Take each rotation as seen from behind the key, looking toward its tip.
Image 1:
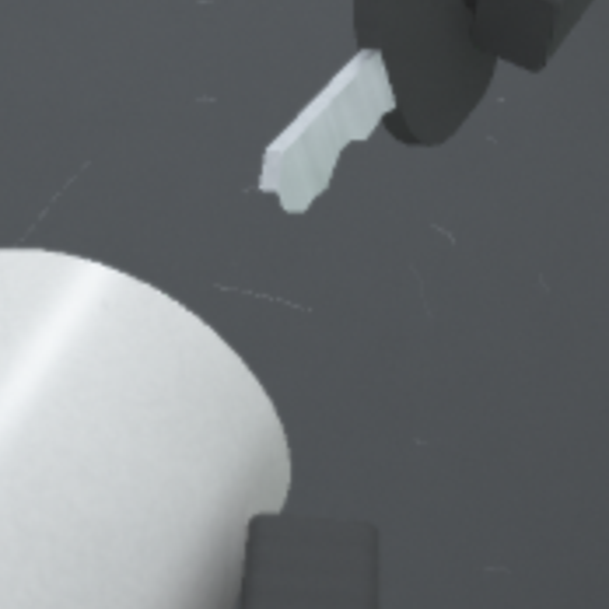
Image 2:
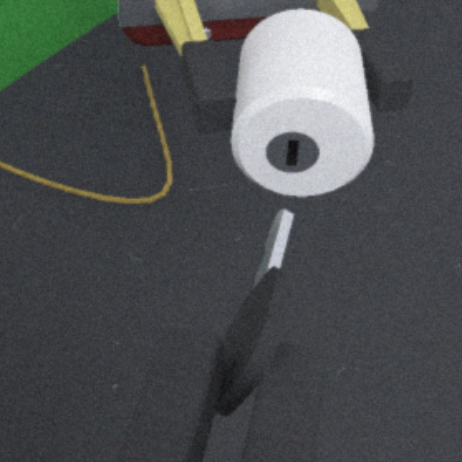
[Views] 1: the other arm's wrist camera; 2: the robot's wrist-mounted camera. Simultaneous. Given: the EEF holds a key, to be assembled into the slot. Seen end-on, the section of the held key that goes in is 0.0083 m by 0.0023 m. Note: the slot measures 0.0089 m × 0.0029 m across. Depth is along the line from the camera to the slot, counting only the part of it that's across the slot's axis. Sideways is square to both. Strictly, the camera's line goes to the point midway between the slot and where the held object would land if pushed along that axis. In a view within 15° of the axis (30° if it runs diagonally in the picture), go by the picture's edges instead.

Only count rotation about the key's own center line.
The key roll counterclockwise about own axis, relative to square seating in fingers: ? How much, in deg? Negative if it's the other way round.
-27
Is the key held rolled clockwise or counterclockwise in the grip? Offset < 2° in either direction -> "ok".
Clockwise
